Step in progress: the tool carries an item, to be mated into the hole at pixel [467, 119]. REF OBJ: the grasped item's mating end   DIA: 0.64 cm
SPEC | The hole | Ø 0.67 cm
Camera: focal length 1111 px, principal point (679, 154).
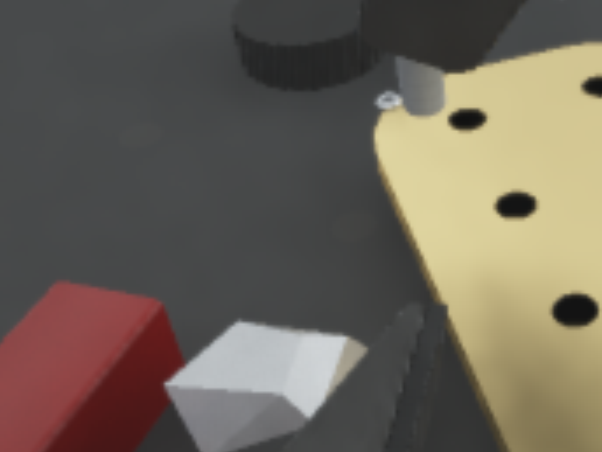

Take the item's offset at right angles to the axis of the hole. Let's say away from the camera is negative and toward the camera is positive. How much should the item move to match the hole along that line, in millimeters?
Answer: -23 mm

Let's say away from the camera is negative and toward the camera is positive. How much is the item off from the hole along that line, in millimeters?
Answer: +23 mm

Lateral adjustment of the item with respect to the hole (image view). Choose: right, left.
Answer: Right

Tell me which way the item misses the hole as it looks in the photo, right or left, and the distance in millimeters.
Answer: Left, 6 millimeters

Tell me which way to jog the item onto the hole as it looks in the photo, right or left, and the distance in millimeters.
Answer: Right, 6 millimeters
